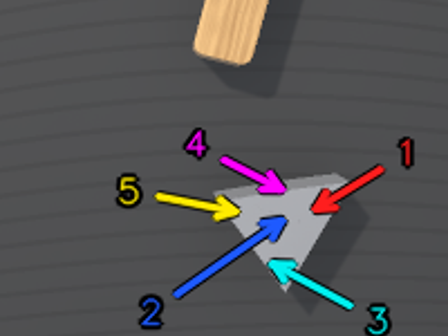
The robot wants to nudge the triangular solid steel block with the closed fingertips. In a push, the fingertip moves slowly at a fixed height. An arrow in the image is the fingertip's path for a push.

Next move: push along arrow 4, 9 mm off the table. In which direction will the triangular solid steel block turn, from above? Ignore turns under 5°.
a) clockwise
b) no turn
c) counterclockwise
a

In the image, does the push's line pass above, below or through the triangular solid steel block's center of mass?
Above it

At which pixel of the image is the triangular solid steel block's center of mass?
(280, 219)

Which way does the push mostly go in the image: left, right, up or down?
right
